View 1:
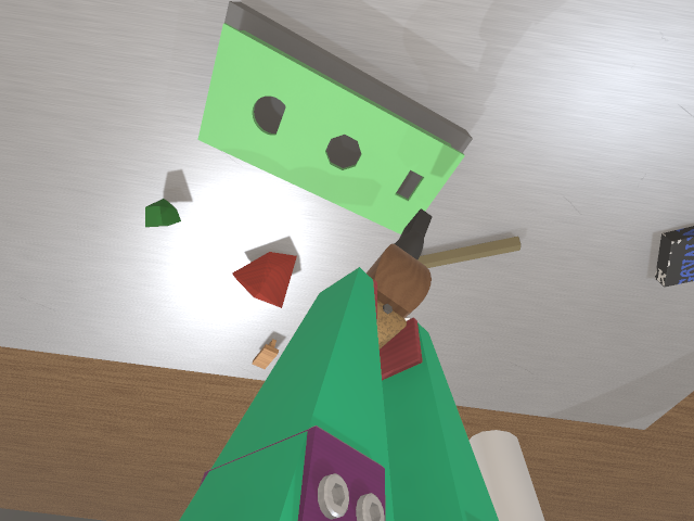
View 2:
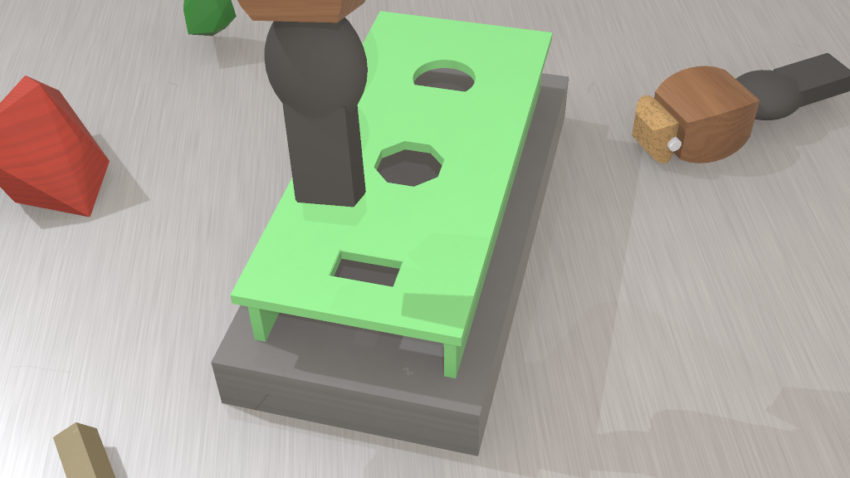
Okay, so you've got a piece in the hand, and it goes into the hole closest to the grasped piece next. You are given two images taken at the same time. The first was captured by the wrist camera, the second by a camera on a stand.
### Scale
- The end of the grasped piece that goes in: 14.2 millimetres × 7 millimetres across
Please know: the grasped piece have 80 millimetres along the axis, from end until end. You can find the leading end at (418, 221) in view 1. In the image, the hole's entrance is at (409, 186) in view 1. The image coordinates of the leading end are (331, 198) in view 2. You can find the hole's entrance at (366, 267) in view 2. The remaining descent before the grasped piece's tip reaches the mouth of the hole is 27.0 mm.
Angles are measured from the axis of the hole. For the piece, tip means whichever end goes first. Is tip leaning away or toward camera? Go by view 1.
away

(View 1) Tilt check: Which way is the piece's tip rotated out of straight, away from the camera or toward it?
The tip is rotated 6.0° away from the camera.

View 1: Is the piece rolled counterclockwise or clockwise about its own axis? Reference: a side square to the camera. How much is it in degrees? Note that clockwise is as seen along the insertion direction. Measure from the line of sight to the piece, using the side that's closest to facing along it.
clockwise, 14.7°

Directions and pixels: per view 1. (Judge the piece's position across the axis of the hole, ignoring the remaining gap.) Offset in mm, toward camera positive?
-7 mm

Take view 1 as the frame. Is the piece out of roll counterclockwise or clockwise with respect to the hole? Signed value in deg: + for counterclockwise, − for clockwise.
-2.6

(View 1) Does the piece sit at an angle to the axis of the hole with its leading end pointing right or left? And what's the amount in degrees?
right, 16.5°

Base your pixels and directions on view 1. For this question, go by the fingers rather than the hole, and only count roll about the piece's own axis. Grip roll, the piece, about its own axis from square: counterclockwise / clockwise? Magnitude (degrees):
counterclockwise, 21.1°
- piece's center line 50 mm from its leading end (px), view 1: (392, 280)
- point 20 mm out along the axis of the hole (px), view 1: (412, 202)
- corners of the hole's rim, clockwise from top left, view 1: (410, 170), (424, 177), (408, 201), (395, 194)
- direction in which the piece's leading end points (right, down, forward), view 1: [0.36, -0.54, 0.76]
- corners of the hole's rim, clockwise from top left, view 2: (340, 250), (402, 260), (392, 286), (329, 274)
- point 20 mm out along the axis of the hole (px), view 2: (361, 208)
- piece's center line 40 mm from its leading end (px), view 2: (310, 22)
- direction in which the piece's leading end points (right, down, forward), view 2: [0.06, 0.89, 0.46]
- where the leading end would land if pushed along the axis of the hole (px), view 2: (340, 280)
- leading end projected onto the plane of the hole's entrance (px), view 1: (413, 197)
